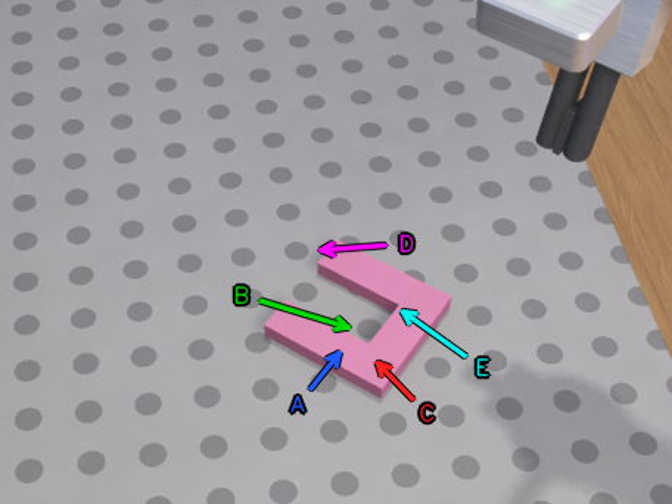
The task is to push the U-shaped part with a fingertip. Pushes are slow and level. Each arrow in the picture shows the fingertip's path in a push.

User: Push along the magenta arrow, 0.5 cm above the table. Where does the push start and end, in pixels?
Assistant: From (385, 245) to (321, 250)

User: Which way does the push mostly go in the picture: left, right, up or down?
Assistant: left

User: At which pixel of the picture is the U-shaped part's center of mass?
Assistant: (365, 319)

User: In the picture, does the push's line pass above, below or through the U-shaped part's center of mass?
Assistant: Above it

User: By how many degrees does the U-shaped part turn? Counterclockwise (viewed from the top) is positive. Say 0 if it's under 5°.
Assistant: 16
